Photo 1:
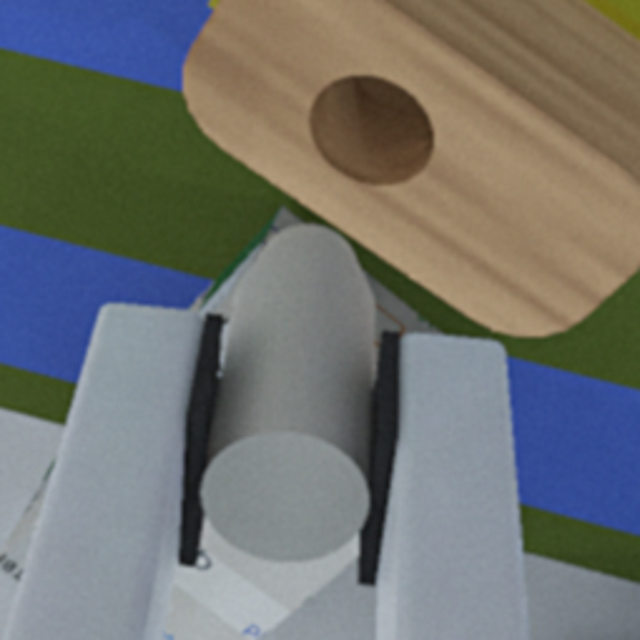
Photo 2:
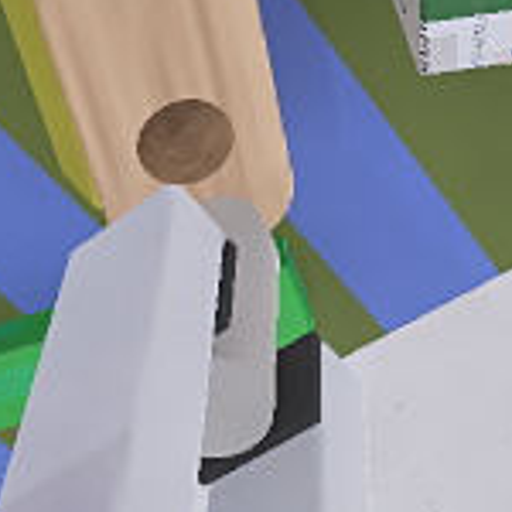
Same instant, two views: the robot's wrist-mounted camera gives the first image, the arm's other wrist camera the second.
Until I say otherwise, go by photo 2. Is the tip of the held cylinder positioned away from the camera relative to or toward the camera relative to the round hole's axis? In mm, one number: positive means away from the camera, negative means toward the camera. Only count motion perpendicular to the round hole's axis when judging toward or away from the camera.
-0.6
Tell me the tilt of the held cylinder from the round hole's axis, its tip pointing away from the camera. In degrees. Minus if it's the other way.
10
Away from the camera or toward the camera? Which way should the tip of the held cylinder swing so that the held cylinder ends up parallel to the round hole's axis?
Toward
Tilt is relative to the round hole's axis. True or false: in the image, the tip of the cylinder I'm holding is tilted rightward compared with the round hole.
True
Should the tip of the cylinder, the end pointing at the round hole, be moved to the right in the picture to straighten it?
No
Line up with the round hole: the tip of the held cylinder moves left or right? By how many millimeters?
Left, 1.0 mm
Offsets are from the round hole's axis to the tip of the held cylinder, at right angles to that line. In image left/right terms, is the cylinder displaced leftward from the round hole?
No
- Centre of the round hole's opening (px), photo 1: [371, 131]
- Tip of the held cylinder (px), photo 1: [308, 266]
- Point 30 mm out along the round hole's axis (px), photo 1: [277, 313]
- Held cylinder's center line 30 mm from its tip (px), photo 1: [288, 458]
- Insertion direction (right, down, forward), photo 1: [0.34, -0.67, 0.66]
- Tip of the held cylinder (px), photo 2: [227, 227]
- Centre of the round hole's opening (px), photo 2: [185, 143]
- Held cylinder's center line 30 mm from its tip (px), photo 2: [211, 377]
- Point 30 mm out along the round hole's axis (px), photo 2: [238, 276]
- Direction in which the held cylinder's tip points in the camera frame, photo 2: [0.09, -0.59, 0.80]
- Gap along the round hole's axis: 21.4 mm
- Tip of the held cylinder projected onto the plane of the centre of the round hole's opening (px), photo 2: [190, 137]
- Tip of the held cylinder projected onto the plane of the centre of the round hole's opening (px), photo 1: [371, 141]
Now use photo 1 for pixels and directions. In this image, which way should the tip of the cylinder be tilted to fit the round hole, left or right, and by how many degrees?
Right, 11 degrees
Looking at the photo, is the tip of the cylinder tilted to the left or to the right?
To the left.
